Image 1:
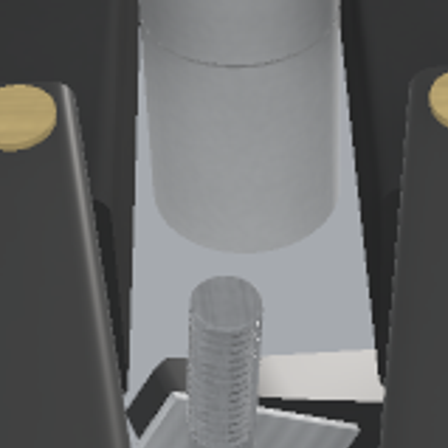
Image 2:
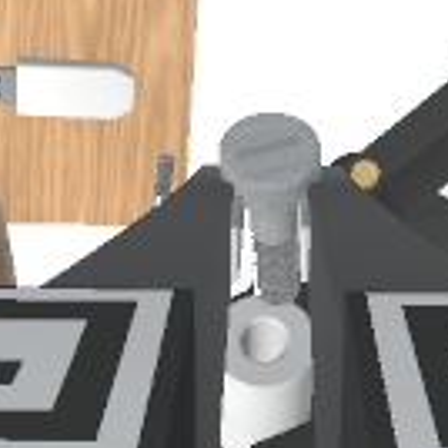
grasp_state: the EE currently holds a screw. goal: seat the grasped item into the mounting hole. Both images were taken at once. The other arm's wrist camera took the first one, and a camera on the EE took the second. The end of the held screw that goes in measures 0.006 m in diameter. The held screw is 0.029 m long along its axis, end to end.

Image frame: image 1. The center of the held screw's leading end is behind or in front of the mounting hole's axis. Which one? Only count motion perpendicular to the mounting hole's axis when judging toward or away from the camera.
in front

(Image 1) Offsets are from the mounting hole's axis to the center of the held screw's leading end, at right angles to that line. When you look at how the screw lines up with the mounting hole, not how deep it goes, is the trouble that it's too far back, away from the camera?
No

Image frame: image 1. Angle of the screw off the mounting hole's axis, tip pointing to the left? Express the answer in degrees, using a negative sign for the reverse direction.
-3.9

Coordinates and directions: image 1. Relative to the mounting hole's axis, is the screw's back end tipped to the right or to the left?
left

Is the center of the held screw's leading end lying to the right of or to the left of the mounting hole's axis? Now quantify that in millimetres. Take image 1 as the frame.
left, 2 mm

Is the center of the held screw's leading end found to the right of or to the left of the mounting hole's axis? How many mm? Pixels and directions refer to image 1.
left, 2 mm
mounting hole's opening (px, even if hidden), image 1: [246, 188]
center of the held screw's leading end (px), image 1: [226, 301]
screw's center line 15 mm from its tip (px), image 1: [220, 425]
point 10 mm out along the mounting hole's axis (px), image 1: [250, 279]
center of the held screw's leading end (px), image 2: [277, 288]
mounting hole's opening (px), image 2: [263, 339]
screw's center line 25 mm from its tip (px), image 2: [270, 171]
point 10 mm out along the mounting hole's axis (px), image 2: [263, 305]
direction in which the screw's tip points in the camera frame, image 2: [0.04, 0.62, 0.78]
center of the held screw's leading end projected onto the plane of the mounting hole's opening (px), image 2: [276, 321]
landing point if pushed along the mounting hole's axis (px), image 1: [222, 214]
